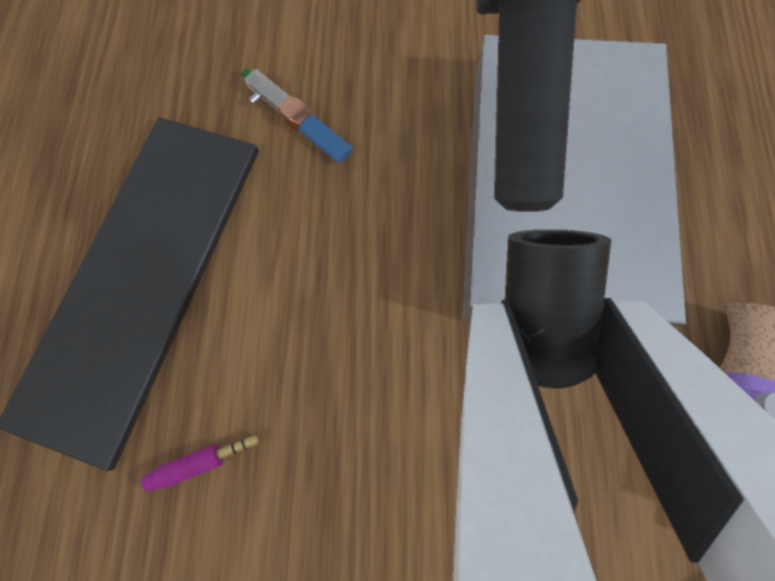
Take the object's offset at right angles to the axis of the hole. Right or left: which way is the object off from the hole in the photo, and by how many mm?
Left, 4.9 mm

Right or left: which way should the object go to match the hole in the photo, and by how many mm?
Right, 4.9 mm

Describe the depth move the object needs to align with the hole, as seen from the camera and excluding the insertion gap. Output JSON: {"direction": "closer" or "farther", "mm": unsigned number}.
{"direction": "farther", "mm": 3.8}

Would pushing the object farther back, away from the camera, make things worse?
No

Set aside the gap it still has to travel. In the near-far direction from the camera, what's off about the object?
It's too near the camera.
